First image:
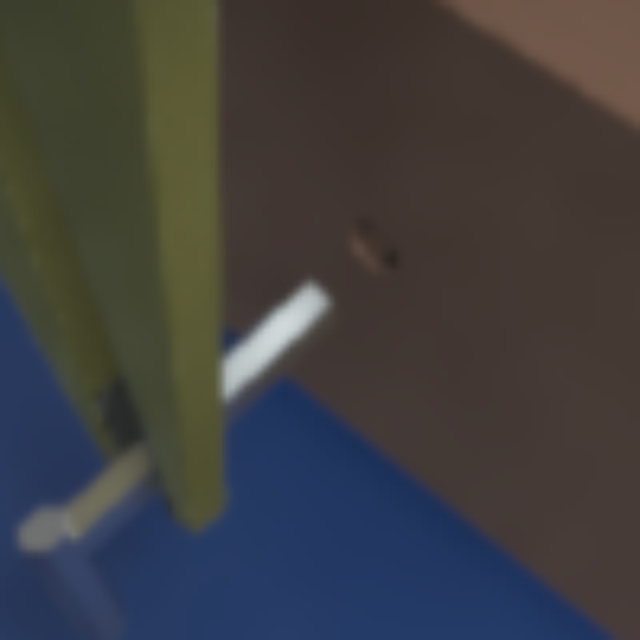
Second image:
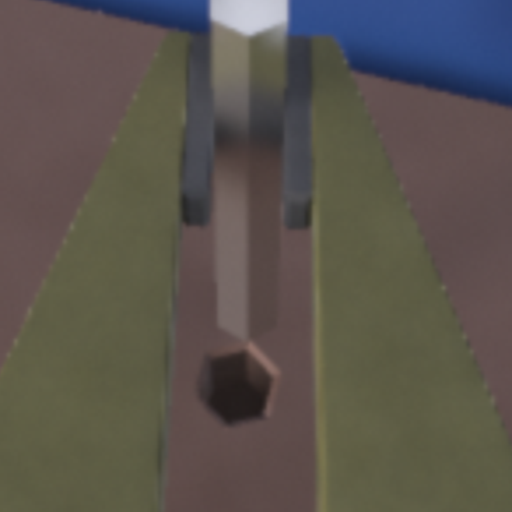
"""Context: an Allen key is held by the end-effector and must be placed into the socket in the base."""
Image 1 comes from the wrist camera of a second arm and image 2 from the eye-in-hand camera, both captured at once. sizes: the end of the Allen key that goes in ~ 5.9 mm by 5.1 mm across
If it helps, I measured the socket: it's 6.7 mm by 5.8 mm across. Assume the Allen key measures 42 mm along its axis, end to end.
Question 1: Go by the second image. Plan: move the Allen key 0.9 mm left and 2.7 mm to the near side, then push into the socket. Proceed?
Not yet. Tilt the Allen key's tail end 7° to the near side, pivoting on its tip. Turn it 14° clockwise, as seen from its tail end. Then make that move, and slide it straight in.
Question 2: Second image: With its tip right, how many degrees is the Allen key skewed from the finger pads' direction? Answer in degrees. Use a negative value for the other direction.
0
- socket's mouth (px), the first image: (372, 246)
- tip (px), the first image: (320, 301)
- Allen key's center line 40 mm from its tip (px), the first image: (45, 556)
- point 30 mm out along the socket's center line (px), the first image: (159, 404)
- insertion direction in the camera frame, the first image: [0.72, -0.57, 0.40]
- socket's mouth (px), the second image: (237, 383)
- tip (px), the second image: (247, 312)
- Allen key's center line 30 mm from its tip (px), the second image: (249, 64)
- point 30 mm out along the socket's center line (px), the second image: (236, 202)
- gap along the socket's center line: 7.6 mm
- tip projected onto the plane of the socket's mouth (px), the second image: (247, 352)
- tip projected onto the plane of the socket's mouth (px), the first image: (371, 263)
